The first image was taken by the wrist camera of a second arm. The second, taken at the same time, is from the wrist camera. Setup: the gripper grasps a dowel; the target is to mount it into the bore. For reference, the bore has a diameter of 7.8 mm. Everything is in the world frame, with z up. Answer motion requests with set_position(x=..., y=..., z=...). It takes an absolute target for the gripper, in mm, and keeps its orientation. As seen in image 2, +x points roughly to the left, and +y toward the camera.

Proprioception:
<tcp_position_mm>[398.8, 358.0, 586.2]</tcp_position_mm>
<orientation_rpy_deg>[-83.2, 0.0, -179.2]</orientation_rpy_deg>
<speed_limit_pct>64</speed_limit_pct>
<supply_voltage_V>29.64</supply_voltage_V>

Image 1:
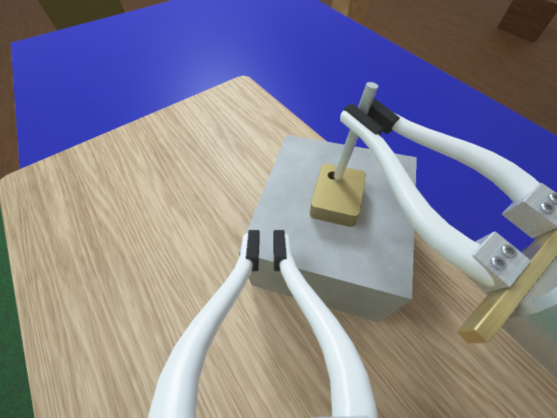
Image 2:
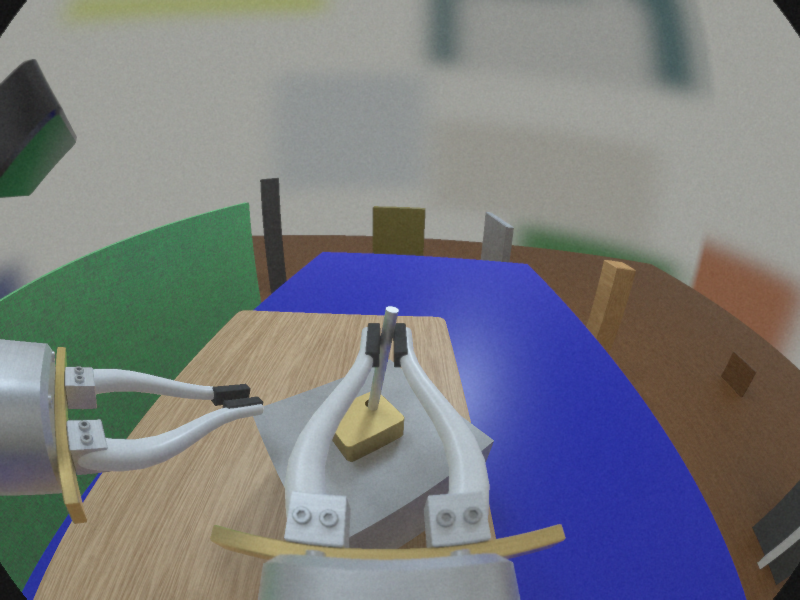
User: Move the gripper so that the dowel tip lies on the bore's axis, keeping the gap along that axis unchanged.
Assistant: set_position(x=400.1, y=354.2, z=586.2)

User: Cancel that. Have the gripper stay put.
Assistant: set_position(x=398.8, y=358.0, z=586.2)
